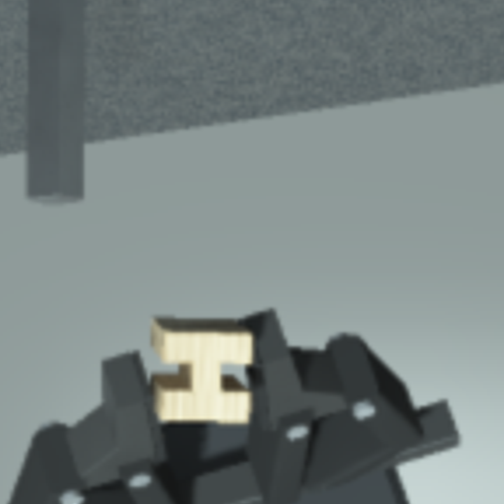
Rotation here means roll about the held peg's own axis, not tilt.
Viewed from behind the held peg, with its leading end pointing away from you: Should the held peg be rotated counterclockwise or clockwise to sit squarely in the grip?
clockwise
